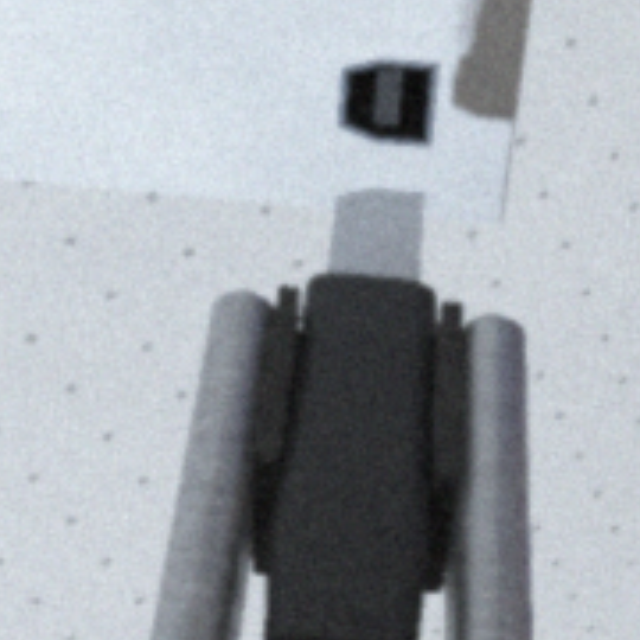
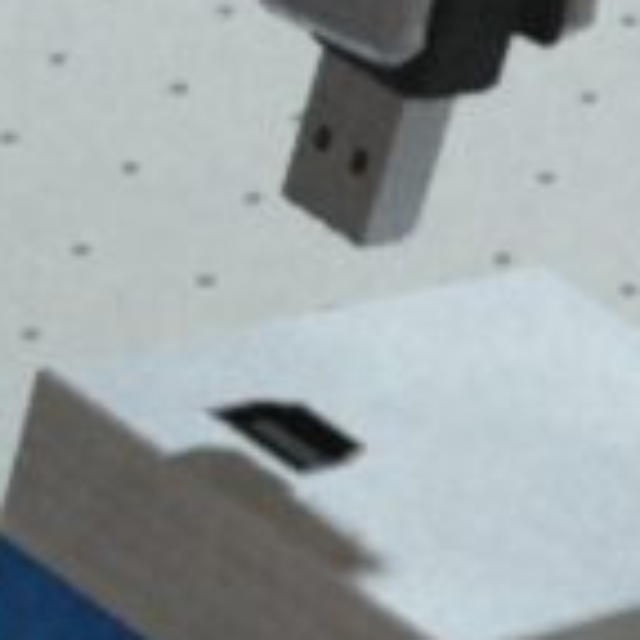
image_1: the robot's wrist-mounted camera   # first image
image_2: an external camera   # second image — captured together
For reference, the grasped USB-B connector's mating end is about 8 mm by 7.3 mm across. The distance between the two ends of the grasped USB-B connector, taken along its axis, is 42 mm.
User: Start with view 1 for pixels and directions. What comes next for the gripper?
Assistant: It's lined up and straight, so guide it straight in.
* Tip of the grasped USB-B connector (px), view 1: [378, 223]
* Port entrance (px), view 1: [387, 101]
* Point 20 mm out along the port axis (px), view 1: [375, 245]
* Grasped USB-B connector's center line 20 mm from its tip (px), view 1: [361, 405]
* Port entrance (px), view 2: [292, 433]
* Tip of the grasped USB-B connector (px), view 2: [353, 218]
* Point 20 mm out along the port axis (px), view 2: [365, 182]
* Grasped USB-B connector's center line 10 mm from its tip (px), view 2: [392, 88]
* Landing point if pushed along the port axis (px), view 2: [291, 433]
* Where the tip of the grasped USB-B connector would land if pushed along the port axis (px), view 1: [387, 102]
